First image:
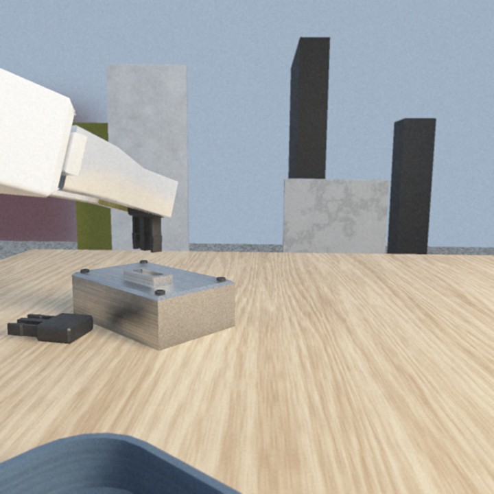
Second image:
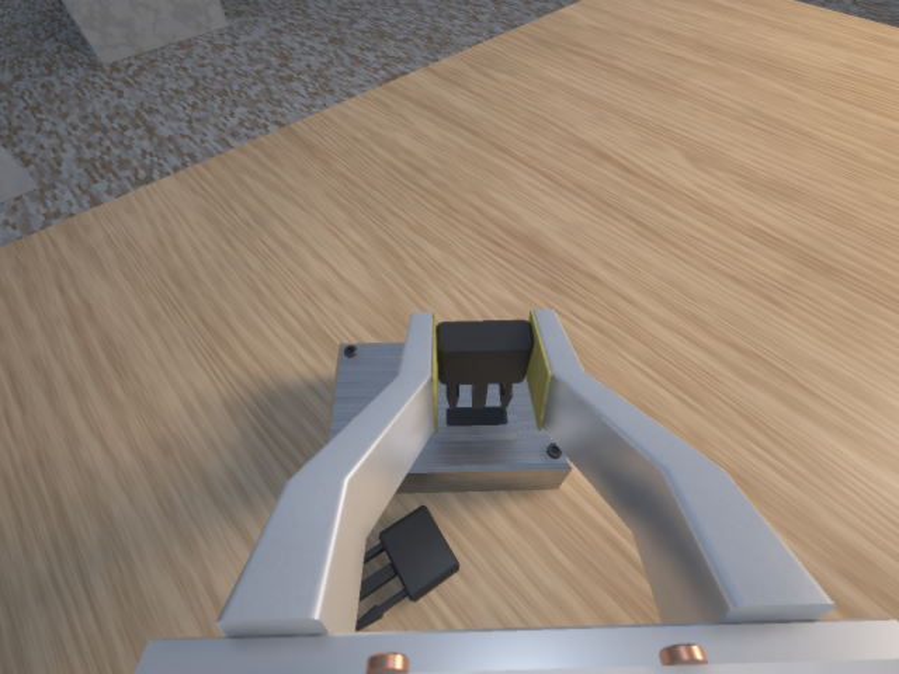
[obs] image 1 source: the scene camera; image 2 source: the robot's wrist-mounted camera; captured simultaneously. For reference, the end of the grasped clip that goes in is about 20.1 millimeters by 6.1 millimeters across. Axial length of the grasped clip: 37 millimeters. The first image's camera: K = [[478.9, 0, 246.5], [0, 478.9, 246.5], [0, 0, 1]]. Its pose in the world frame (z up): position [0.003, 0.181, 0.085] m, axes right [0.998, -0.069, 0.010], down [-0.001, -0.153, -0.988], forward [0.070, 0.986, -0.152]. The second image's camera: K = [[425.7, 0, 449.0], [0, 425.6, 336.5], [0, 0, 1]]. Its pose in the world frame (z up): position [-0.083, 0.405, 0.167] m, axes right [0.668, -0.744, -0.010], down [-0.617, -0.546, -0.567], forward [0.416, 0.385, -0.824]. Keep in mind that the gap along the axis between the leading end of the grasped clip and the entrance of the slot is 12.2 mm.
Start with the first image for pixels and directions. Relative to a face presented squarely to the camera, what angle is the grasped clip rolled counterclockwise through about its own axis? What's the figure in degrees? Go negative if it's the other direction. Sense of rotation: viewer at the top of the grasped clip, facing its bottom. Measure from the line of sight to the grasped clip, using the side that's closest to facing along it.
35
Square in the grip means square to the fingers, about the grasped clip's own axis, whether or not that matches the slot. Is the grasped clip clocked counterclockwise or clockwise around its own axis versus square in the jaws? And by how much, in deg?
0 degrees
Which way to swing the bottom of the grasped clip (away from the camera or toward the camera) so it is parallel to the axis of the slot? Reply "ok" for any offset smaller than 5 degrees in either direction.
ok
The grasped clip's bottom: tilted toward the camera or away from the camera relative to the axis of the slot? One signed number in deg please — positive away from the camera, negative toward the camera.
0
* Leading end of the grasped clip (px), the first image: (147, 250)
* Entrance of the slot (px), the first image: (147, 272)
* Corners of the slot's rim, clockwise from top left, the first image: (131, 270), (141, 268), (164, 274), (154, 276)
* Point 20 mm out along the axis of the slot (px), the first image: (146, 235)
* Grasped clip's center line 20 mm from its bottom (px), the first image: (146, 213)
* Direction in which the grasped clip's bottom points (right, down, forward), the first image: [-0.01, 0.99, 0.15]
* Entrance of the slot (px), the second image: (476, 416)
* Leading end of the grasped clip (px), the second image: (478, 400)
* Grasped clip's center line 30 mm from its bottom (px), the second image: (483, 348)
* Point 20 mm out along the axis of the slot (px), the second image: (479, 388)
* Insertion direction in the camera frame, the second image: [0.01, 0.57, 0.82]
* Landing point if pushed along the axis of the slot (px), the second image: (476, 416)
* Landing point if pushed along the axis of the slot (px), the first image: (147, 272)
